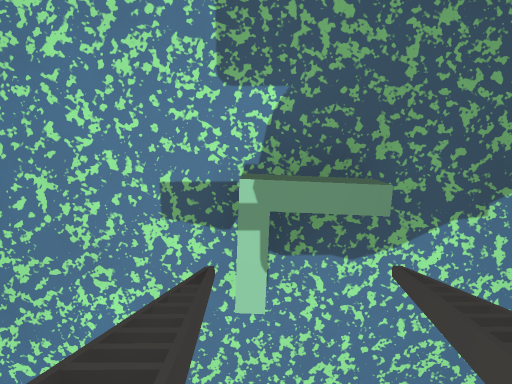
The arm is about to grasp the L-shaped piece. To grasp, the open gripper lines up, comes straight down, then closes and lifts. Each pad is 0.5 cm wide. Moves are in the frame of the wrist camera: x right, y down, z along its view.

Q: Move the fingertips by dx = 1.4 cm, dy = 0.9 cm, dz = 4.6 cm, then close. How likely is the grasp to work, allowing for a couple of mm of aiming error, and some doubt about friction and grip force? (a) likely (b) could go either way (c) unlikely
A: c

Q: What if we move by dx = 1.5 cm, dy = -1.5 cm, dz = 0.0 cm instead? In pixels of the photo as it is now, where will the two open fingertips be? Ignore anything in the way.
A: [247, 237] and [425, 236]

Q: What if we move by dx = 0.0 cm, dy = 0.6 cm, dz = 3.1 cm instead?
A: [222, 269] and [367, 268]
